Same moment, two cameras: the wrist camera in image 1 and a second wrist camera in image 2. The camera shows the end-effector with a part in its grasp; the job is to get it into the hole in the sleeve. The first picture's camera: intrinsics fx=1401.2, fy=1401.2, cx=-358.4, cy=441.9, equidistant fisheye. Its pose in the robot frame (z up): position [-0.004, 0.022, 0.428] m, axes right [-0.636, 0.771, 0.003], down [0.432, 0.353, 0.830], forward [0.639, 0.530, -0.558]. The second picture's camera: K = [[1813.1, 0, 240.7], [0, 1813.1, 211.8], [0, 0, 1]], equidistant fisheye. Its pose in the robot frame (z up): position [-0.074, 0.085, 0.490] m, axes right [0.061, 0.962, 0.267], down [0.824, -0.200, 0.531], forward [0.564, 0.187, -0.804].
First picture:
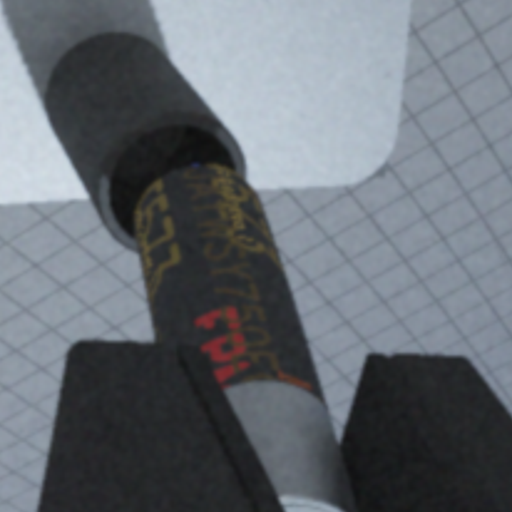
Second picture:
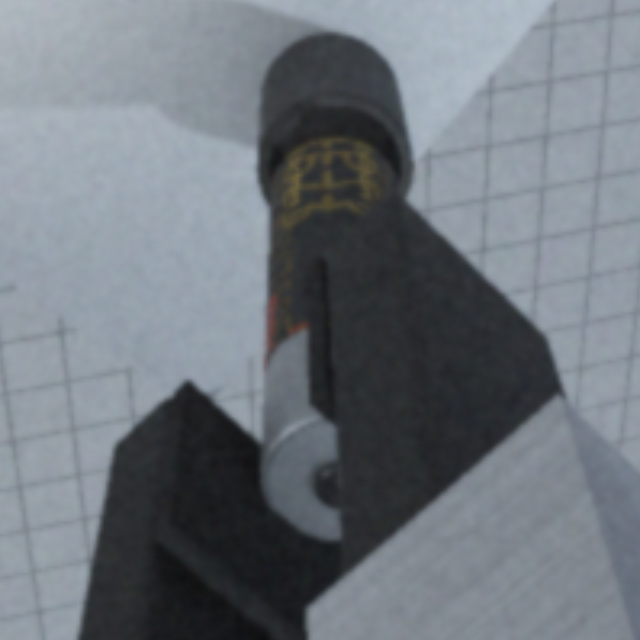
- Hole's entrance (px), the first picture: (173, 187)
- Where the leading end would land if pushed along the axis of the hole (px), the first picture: (174, 184)
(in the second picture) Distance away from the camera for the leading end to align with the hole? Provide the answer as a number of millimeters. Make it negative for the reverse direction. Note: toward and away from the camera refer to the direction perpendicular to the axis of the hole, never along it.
0
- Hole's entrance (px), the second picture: (335, 169)
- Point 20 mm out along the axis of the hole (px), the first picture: (228, 272)
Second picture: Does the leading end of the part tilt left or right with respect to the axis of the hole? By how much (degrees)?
1° right
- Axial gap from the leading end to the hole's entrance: 9 mm
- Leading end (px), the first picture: (198, 221)
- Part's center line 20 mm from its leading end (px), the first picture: (228, 335)
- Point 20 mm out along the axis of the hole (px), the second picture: (340, 230)
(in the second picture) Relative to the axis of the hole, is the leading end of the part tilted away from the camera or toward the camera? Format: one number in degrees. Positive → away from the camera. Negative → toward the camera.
-10
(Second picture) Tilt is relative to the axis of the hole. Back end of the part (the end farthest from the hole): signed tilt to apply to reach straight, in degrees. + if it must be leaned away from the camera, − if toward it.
-10°
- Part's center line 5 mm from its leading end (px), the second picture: (335, 217)
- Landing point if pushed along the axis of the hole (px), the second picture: (332, 167)
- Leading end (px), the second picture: (334, 194)
